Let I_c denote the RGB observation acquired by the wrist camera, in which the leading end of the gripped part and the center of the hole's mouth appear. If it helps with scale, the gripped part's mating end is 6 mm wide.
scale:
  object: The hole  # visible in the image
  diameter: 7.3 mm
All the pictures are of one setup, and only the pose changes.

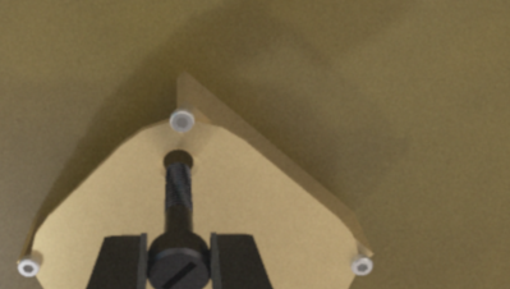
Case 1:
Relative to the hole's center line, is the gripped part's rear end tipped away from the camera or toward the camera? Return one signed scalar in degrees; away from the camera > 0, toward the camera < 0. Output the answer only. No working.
0
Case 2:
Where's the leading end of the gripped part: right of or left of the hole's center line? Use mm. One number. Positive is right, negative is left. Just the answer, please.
0.0
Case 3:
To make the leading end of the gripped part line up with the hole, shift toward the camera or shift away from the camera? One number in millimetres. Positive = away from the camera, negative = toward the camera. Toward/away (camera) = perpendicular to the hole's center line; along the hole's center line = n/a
0.0
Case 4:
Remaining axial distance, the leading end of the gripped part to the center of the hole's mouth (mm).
3.0 mm

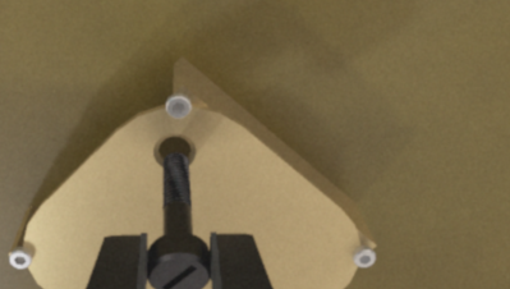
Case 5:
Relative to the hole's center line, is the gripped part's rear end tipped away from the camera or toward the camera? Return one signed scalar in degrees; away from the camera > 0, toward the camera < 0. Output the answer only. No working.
7
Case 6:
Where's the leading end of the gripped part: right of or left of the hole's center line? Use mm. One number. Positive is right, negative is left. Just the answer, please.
0.3
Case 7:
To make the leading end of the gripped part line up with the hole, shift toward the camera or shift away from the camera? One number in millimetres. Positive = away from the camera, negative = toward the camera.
-2.2
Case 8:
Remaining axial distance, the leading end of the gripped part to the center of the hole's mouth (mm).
0.5 mm

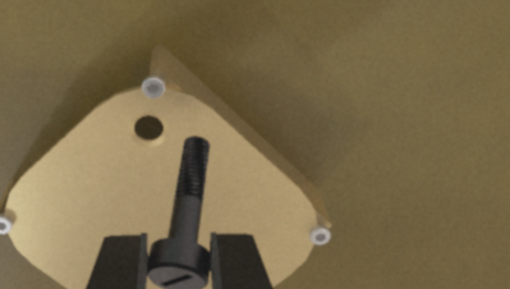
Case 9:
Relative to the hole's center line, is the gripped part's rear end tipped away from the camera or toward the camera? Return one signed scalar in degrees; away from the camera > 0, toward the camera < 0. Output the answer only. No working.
22
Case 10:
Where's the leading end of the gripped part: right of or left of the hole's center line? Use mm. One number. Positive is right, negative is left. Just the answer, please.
11.2
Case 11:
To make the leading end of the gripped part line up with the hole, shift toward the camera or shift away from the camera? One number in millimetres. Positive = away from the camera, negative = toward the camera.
4.4
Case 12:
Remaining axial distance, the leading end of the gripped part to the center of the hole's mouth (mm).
12.3 mm

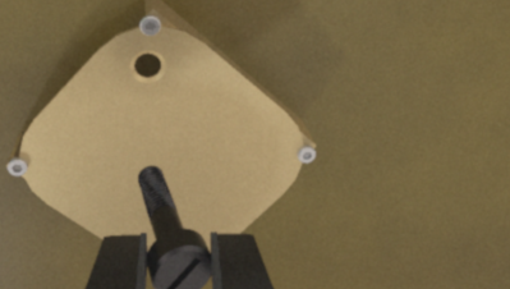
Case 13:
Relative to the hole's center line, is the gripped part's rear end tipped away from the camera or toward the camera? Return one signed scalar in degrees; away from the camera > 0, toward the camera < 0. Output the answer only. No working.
0
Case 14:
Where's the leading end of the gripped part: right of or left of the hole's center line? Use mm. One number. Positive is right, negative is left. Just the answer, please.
-0.8
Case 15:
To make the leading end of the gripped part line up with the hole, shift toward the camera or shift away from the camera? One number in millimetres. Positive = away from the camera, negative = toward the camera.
-13.7
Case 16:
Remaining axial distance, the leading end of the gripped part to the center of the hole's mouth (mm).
29.0 mm

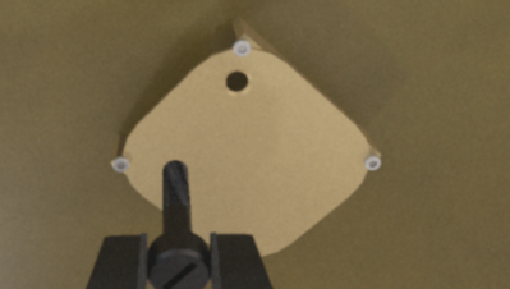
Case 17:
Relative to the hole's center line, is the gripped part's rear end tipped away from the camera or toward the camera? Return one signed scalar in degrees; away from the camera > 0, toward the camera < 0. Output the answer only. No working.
1
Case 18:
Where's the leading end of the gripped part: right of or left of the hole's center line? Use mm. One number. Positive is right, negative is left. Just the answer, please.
-19.4
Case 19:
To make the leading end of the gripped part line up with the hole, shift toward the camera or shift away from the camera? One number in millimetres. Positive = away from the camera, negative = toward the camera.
4.5
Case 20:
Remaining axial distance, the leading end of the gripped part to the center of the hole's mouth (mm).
45.4 mm

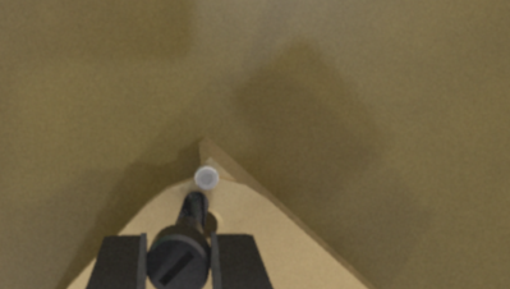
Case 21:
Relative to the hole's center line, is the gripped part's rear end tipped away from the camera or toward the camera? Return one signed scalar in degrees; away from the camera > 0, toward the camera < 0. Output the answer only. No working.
-4
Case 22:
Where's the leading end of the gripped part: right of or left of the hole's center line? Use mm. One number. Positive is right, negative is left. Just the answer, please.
-0.9
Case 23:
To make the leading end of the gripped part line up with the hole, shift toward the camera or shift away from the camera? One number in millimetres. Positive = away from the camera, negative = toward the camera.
6.1
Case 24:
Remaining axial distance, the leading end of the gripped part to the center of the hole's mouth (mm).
0.6 mm

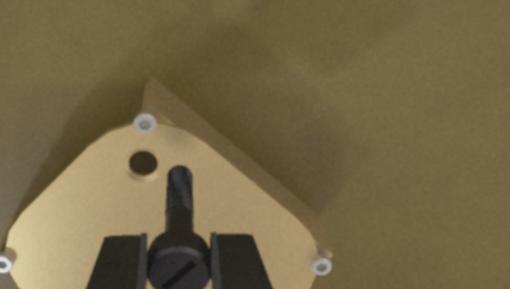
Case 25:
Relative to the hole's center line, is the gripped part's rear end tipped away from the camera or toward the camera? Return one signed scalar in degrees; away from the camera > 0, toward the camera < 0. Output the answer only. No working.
0
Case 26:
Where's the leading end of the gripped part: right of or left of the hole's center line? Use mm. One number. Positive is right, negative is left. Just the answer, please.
8.9
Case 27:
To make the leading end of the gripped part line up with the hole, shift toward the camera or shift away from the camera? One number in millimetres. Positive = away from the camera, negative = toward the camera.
4.0
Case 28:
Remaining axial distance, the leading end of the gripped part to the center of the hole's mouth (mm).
8.8 mm

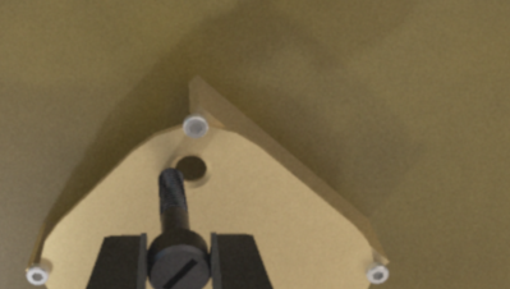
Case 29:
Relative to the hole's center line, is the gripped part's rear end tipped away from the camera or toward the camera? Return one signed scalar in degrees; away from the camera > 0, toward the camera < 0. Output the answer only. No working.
-3
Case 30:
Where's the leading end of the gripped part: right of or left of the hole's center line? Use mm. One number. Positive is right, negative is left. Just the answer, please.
-4.7
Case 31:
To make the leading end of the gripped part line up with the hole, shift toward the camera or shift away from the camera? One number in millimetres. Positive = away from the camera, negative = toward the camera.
-1.6
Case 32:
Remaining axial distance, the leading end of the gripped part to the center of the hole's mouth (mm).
0.4 mm
